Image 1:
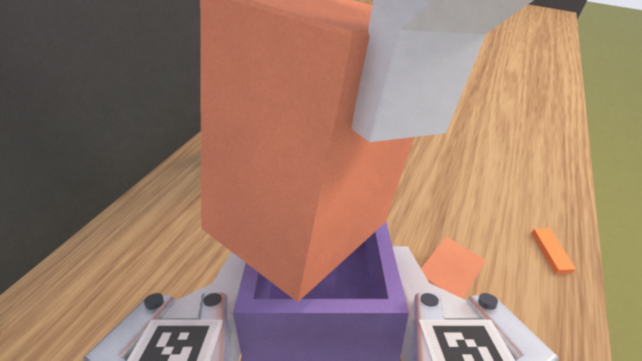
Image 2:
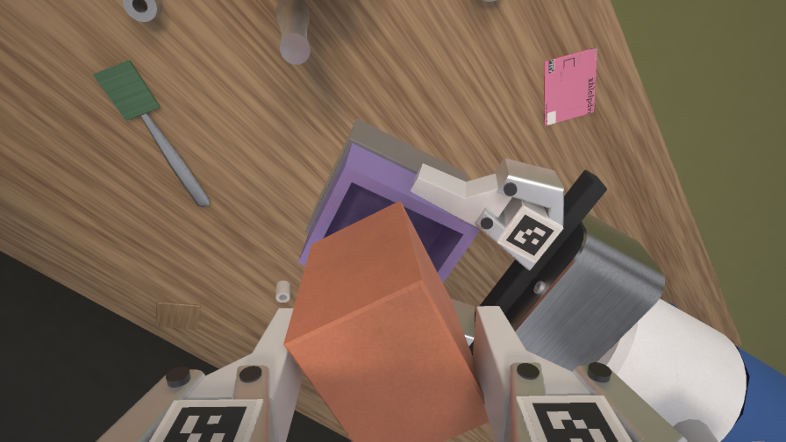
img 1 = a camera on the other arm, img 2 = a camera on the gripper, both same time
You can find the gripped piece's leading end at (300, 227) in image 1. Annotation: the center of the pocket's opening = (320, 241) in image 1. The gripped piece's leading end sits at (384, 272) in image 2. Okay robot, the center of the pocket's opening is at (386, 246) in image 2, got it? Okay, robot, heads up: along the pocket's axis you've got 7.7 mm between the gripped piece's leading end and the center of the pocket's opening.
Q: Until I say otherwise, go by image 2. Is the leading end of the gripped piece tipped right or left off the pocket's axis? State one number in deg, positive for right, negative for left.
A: -4.0
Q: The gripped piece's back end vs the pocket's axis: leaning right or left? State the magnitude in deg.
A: Right, 4.0°
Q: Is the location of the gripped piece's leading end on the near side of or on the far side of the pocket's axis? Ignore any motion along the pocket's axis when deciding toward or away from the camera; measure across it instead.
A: Far side
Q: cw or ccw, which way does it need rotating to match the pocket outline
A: ccw
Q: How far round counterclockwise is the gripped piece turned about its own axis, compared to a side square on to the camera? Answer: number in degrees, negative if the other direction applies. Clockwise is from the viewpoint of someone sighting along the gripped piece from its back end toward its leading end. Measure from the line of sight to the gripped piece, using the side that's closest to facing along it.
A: 21.4
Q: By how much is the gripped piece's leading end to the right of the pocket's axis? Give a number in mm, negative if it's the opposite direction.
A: -0.6
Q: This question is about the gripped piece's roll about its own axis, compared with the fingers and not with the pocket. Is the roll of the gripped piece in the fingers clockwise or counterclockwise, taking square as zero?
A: Counterclockwise
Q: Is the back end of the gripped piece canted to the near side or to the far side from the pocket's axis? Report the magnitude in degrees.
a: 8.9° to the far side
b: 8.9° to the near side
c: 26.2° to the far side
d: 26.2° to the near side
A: b
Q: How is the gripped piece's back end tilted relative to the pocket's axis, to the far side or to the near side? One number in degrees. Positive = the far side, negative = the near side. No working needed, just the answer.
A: -8.9
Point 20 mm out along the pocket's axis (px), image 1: (320, 189)
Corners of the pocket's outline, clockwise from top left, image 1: (272, 200), (369, 200), (388, 299), (253, 299)
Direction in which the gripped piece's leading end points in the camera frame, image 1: [-0.17, 0.84, 0.52]
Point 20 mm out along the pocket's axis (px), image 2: (385, 277)
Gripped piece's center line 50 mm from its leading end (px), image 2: (392, 355)
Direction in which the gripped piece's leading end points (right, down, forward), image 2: [-0.06, -0.34, 0.94]
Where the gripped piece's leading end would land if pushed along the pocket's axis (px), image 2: (384, 261)
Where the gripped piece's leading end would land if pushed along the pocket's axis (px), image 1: (301, 246)
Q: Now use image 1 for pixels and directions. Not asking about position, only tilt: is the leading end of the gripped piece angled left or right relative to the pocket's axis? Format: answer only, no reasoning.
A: Left
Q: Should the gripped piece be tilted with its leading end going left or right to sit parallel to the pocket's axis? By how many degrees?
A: Right, 9.8°
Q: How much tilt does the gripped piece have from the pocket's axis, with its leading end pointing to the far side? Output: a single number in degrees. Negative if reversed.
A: 0.4
